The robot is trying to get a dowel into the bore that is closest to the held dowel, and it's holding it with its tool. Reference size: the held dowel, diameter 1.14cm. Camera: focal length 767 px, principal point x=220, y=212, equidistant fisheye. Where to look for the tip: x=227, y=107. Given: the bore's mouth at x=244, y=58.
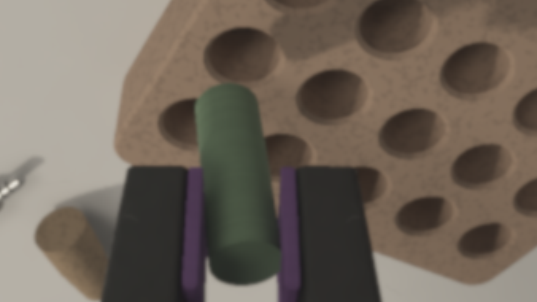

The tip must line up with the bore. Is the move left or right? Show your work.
Tip at x=227, y=107, bore at x=244, y=58
Gap along the axis ≈ 10.9 mm
Pushed straight in, it lands at x=227, y=67
Its miss has a component of 16.5 px left
Scale that way ≈ 5.27 px/mm
Offset = 16.5 / 5.27 = 3.1 mm
So: Right
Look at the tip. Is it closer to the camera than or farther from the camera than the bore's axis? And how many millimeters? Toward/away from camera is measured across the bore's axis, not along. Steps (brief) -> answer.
Tip at x=227, y=107, bore at x=244, y=58
Gap along the axis ≈ 10.9 mm
Pushed straight in, it lands at x=227, y=67
Its miss has a component of 9.4 px farther from the camera
Scale that way ≈ 3.99 px/mm
Offset = 9.4 / 3.99 = 2.4 mm
So: 2.4 mm farther
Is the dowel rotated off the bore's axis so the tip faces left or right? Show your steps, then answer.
Tip at x=227, y=107
30 mm back along its center line: x=243, y=237
If it were straight, that would be at x=224, y=241
The difference has a component of 19.0 px right
At about 6.45 px/mm, that's 19.0 / 6.45 = 2.9 mm
Its rear end leans asin(2.9 / 30) = 6° that way, so its tip points left
So: Left
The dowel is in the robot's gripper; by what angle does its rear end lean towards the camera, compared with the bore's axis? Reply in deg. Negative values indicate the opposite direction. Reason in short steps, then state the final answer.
If it were straight, the dowel would be seen about 44° from end-on
It's seen about 42° from end-on
Its rear end leans 44 - 42 = 2° closer to the camera, so its tip points farther from the camera
So: 2
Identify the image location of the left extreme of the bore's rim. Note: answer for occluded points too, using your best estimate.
x=208, y=58
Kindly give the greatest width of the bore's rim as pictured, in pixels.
72
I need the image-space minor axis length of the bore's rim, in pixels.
55
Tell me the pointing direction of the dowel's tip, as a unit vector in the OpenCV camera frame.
[-0.08, -0.76, 0.64]
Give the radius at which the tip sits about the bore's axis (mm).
3.9
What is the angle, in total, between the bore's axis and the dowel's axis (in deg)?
6
